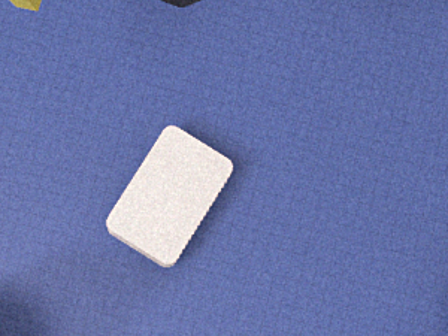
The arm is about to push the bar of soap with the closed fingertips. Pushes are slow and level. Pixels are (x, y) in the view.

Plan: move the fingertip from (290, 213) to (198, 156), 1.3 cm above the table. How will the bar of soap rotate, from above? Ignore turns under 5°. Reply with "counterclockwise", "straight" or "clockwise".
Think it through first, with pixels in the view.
In the view, it goes mostly left.
The center of mass is at (169, 197).
The push's line passes above the center of mass.
Pushing left, above the center of mass, turns it counterclockwise.
Answer: counterclockwise
